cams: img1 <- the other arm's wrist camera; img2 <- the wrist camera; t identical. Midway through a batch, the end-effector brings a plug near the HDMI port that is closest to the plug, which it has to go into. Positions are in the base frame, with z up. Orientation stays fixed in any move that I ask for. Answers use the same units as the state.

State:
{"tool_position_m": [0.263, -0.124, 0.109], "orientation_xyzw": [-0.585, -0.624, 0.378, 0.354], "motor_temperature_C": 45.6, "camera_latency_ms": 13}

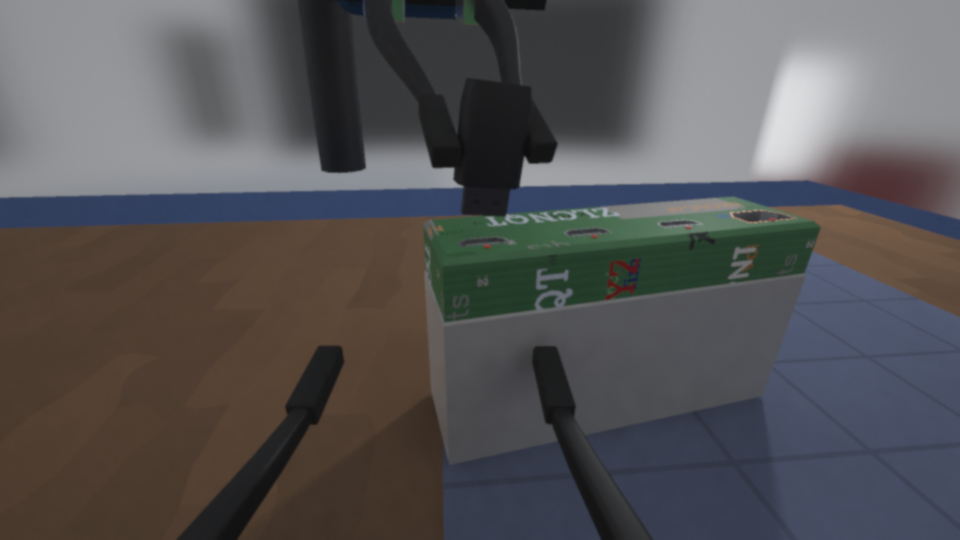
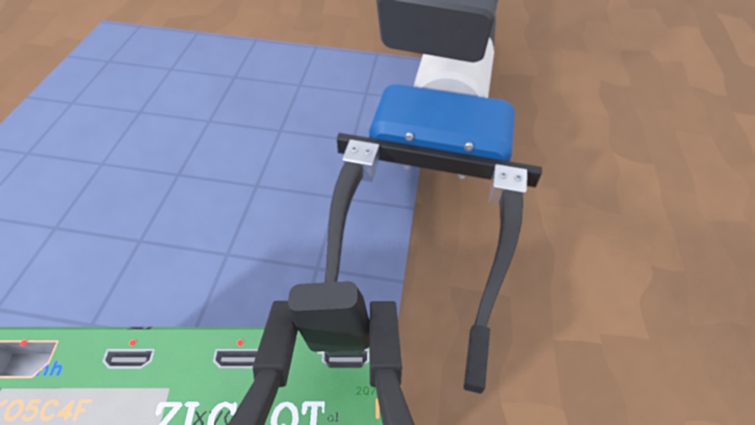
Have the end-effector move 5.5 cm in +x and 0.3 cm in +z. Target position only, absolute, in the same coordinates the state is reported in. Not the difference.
[0.318, -0.124, 0.112]
